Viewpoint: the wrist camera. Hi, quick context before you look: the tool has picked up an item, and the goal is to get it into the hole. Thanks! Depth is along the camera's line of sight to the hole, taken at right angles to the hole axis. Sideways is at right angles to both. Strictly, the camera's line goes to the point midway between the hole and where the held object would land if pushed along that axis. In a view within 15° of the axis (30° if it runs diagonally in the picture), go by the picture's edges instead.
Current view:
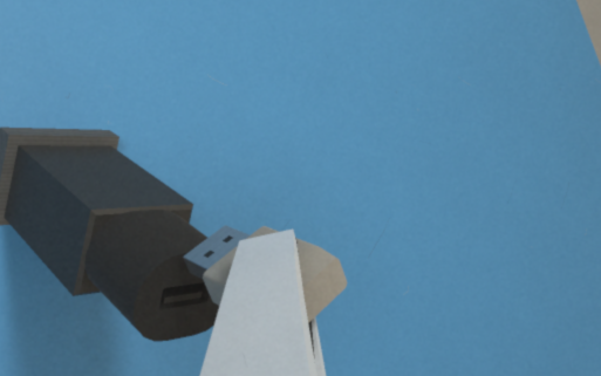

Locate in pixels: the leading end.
[207, 248]

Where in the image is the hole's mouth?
[186, 295]

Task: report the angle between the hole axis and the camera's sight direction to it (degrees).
43°

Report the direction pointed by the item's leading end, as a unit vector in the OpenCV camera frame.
[-0.69, -0.04, 0.72]

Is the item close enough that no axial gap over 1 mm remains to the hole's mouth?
yes

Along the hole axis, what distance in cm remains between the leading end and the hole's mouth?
0.09 cm

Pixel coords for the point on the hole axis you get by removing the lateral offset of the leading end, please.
[188, 297]

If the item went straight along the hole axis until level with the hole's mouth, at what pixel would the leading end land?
[205, 246]

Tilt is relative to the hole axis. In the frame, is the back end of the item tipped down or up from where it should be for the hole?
up

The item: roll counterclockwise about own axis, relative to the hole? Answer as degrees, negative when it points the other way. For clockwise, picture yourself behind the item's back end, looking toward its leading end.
32

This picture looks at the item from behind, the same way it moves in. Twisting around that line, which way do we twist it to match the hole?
Clockwise.

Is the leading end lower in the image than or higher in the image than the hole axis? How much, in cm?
higher, 1.04 cm

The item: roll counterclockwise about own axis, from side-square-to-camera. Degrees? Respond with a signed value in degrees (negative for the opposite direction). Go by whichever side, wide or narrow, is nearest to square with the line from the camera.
-34
